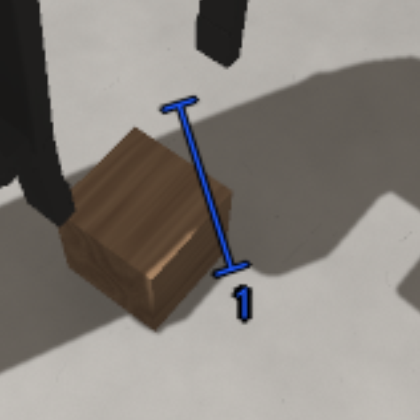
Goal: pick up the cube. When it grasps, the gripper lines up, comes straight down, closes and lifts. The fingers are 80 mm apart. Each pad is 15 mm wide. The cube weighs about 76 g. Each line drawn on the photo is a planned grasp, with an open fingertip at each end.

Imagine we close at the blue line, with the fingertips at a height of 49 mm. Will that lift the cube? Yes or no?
No
